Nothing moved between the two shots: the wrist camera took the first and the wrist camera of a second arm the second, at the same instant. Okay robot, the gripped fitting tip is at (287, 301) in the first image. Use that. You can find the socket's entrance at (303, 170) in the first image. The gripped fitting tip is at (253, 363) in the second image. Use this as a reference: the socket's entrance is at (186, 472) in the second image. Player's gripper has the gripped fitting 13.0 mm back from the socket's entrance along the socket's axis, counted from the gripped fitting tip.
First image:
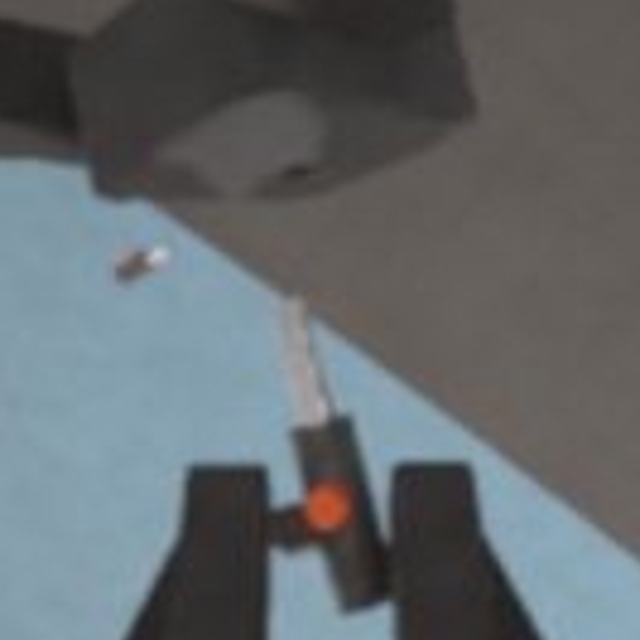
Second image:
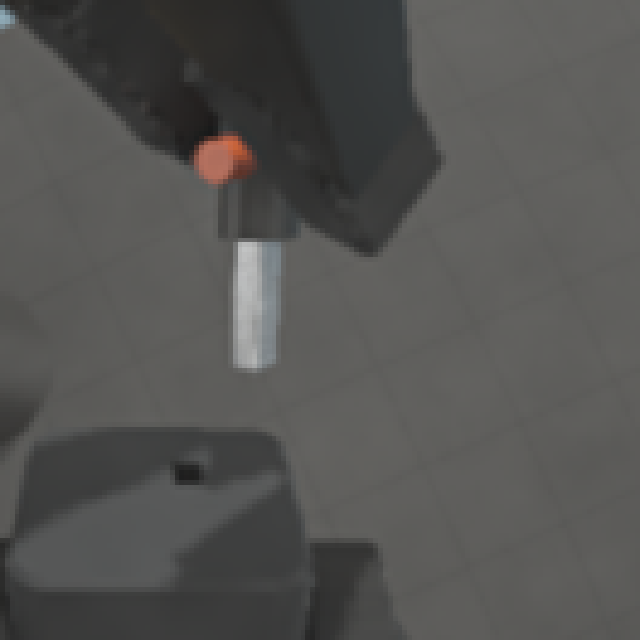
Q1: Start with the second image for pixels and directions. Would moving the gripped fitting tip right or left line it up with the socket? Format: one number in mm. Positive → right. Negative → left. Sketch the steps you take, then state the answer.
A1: Tip at (253, 363), socket at (186, 472)
Gap along the axis ≈ 13.0 mm
Pushed straight in, it lands at (247, 471)
Its miss has a component of 60.8 px right
Scale that way ≈ 9.12 px/mm
Offset = 60.8 / 9.12 = 6.7 mm
Answer: -6.7
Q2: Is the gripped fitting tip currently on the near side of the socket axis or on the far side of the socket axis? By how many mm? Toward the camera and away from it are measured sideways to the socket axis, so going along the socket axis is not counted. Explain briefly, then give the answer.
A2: The second image: tip at (253, 363), socket at (186, 472)
The first image: tip at (287, 301), socket at (303, 170)
Let g be the gap along the axis, d the offset away from the second image's camera, and s the offset to the right in the second image
s ≈ 6.7 mm
In the second image it looks 11.6 mm out along the axis: 0.88 g + 0.48 d - 0.02 s = 11.6
In the first image it looks -4.6 mm across the axis (right is positive): 0.64 d - 0.76 s = -4.6
Solving: g = 12.9 mm, d = 0.8 mm
Answer: 0.8 mm to the far side
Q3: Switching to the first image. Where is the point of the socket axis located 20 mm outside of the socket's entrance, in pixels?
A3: (340, 352)
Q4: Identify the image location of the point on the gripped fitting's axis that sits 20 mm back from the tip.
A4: (334, 476)
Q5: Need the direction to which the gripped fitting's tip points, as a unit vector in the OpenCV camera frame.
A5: [-0.26, -0.96, -0.14]
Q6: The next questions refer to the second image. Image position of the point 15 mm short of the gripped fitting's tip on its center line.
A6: (259, 222)
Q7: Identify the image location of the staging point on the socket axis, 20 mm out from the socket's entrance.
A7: (191, 299)
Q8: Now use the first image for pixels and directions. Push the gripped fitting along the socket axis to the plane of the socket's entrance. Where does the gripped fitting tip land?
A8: (264, 189)
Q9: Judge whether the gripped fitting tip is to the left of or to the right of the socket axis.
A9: left
